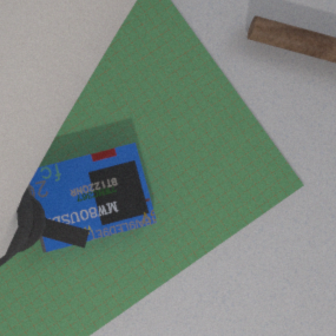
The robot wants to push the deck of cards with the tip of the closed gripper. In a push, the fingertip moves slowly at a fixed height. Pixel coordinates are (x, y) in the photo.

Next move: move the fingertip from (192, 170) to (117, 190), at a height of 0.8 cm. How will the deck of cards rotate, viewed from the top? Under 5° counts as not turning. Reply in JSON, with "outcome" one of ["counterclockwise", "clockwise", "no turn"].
{"outcome": "no turn"}
